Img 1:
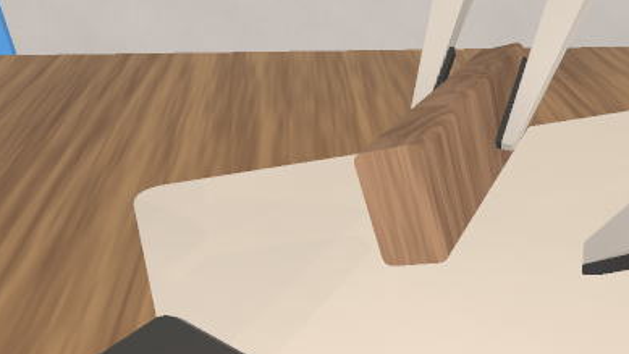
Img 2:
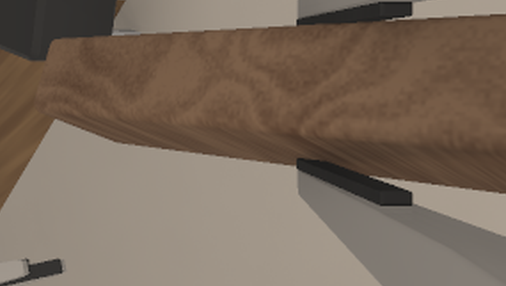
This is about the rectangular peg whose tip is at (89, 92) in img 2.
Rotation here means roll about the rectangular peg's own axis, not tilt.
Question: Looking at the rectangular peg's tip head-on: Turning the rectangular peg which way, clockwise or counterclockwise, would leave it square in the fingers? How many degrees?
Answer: Clockwise, 20°

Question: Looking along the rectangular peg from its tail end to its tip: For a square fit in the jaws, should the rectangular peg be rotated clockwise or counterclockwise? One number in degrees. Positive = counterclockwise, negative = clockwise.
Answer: 20

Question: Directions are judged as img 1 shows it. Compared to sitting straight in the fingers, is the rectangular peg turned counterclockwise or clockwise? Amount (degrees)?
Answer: Counterclockwise, 20°

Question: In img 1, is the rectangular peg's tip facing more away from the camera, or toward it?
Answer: Toward

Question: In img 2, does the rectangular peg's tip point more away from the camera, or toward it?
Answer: Away

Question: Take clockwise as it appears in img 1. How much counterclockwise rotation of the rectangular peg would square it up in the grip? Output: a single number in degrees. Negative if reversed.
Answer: -20
